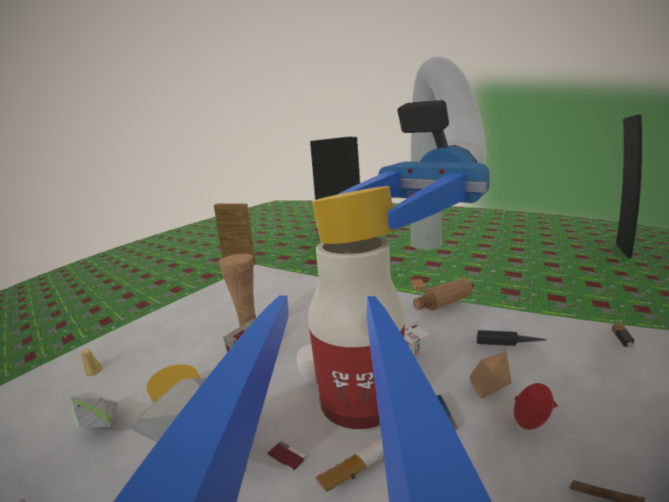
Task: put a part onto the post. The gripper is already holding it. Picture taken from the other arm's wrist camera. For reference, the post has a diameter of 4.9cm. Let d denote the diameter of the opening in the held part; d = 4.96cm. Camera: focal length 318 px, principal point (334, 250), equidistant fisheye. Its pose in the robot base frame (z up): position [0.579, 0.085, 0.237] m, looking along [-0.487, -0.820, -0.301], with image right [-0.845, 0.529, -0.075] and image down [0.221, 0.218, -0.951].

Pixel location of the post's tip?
(352, 244)
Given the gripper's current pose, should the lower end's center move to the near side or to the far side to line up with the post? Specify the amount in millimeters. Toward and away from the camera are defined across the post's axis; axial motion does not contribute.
Unclear from this view: somewhere between 12.0 mm to the near side and 1.0 mm to the near side. A closer look or another angle would help.
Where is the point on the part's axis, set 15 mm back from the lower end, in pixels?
(354, 212)
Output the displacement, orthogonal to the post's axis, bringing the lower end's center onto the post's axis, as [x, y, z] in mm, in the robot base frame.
[7.5, 3.0, 0.0]
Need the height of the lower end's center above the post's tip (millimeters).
5.4
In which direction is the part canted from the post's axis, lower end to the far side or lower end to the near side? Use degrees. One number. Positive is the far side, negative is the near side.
-5
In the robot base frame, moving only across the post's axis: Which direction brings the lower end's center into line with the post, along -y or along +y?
+y
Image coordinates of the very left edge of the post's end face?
(317, 246)
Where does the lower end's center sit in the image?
(358, 233)
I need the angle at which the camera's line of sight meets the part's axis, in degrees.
80
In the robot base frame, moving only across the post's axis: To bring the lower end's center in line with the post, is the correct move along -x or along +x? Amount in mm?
7.5 mm +x
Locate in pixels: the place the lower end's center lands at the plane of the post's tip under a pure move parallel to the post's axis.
(358, 241)
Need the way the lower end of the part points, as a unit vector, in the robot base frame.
[-0.06, 0.15, -0.99]
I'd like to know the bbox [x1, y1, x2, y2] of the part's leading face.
[320, 224, 396, 244]
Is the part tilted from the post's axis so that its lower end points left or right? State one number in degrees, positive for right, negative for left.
8
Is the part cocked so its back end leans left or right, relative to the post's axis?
Left
